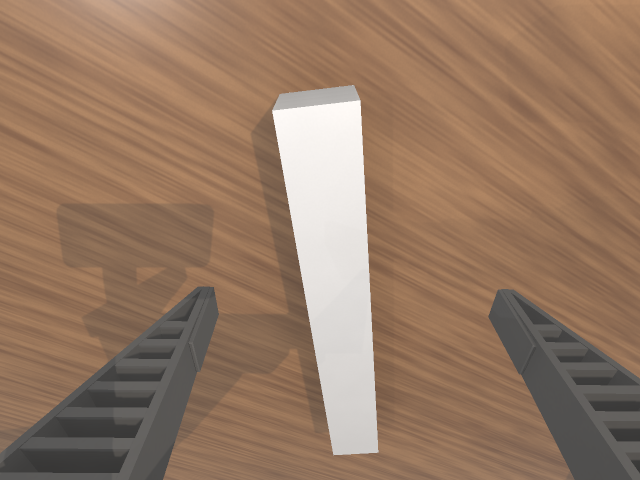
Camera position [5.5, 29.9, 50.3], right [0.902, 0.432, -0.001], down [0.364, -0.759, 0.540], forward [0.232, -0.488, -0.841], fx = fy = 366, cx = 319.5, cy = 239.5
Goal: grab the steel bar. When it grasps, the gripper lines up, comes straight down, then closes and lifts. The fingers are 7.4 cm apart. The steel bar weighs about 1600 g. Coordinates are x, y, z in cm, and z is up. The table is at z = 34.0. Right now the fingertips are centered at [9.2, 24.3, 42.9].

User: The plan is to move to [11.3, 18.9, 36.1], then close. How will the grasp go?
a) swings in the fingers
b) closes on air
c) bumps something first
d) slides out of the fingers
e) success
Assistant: a

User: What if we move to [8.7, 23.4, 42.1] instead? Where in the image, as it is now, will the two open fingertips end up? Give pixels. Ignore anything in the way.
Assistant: [198, 296] and [449, 299]

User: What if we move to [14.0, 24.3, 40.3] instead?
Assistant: [363, 295] and [570, 297]

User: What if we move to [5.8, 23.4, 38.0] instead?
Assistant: [153, 196] and [352, 198]

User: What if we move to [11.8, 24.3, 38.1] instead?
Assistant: [310, 240] and [498, 242]

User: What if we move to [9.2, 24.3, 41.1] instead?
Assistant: [230, 260] and [469, 262]

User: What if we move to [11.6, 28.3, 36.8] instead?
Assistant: [350, 136] and [550, 139]

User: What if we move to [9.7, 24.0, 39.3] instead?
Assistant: [252, 241] and [459, 243]

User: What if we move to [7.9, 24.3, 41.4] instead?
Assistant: [186, 250] and [437, 252]
